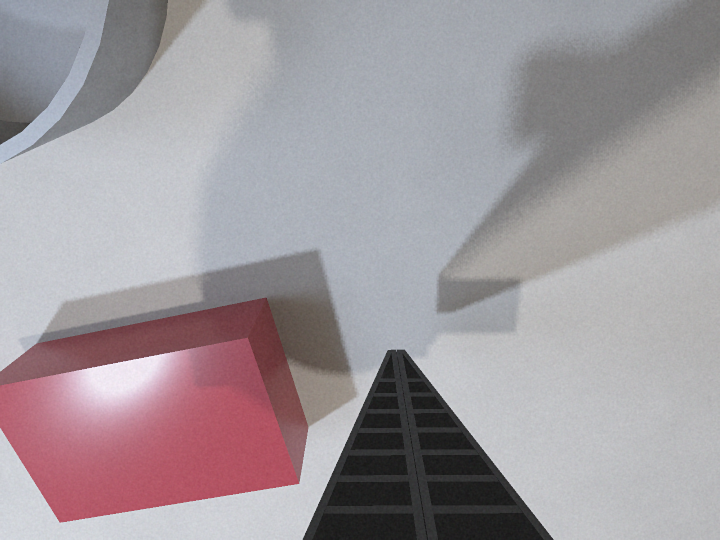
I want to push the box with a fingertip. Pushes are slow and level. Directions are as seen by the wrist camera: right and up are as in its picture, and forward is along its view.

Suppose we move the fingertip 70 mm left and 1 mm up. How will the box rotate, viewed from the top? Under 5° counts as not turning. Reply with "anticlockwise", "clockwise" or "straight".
anticlockwise
